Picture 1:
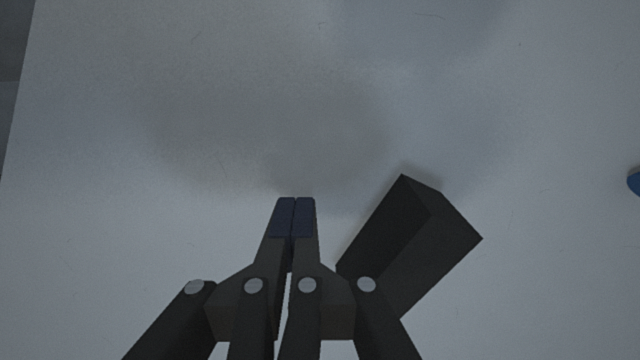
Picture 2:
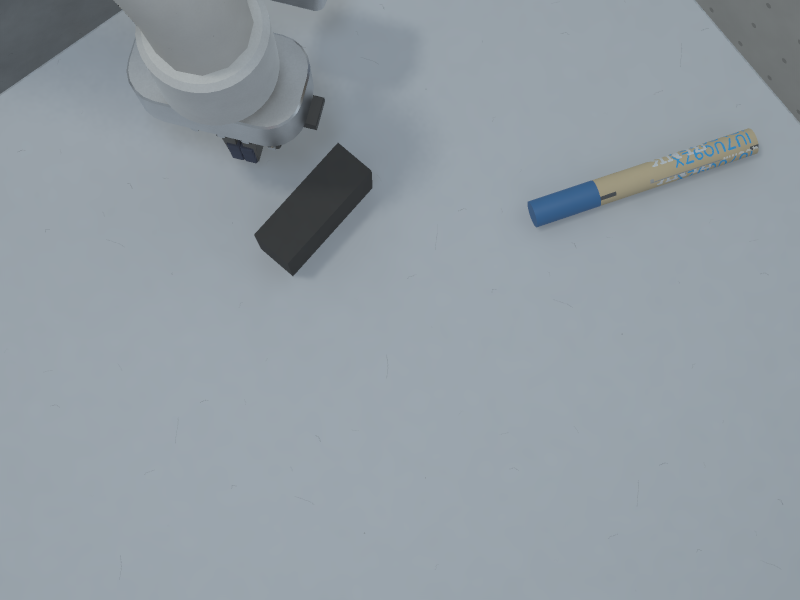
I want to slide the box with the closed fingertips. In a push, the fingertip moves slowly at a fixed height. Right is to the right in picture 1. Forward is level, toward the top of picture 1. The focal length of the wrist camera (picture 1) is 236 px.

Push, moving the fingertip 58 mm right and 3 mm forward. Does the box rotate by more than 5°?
Yes
